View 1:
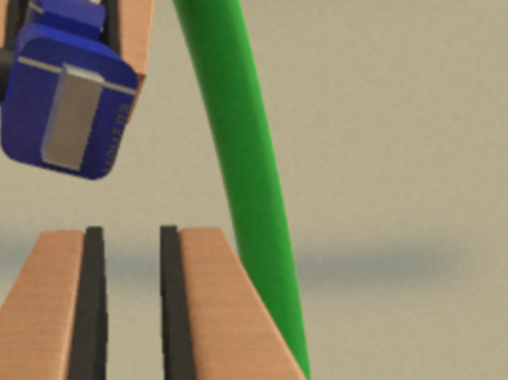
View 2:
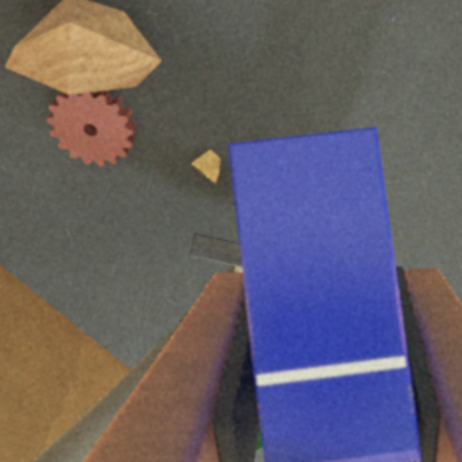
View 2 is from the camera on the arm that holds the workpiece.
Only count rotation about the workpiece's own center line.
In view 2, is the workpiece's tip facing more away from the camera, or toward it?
Away

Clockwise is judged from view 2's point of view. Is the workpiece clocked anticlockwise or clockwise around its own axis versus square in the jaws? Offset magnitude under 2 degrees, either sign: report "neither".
Anticlockwise
